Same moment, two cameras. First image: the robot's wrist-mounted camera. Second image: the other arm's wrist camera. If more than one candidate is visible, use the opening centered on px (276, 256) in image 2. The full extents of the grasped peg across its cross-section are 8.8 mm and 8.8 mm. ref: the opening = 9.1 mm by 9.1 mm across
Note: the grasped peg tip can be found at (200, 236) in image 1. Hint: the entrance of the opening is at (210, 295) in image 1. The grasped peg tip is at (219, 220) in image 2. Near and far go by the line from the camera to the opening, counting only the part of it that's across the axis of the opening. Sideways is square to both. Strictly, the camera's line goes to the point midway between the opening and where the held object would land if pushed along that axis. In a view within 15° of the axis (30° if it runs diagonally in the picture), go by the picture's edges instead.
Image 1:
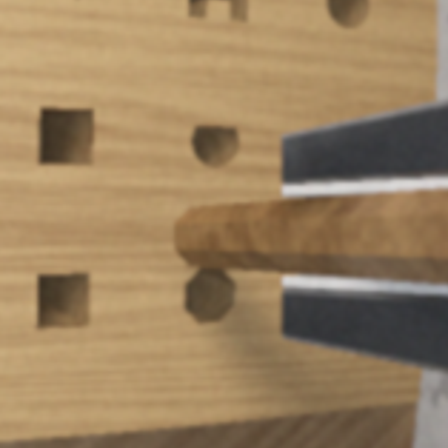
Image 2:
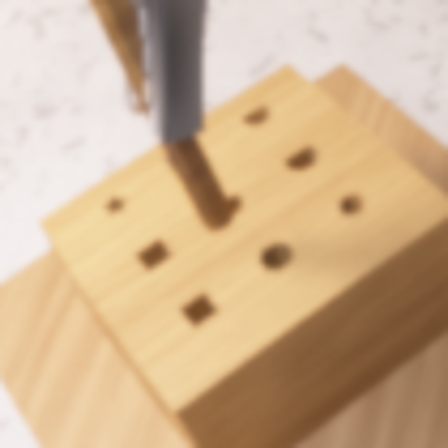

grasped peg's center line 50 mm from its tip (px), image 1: (384, 236)
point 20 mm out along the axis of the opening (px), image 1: (270, 316)
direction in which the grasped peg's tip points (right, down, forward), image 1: [-0.29, -0.03, 0.96]
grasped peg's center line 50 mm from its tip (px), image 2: (145, 74)
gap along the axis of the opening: 12 mm
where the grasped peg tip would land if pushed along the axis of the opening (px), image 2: (231, 249)
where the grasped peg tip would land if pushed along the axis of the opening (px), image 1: (168, 229)
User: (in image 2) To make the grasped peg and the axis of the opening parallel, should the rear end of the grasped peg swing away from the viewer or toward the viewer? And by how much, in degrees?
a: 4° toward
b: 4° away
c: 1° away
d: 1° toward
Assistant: a
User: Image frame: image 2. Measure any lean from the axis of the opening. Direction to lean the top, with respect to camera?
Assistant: Toward the camera.
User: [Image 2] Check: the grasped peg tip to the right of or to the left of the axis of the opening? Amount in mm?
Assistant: left, 11 mm
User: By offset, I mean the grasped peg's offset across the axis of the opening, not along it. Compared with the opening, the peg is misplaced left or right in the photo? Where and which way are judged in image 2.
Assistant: Left
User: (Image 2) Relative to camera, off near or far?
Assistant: Far
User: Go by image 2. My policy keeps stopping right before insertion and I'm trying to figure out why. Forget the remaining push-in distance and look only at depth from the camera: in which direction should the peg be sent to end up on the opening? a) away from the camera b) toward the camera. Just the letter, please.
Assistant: b
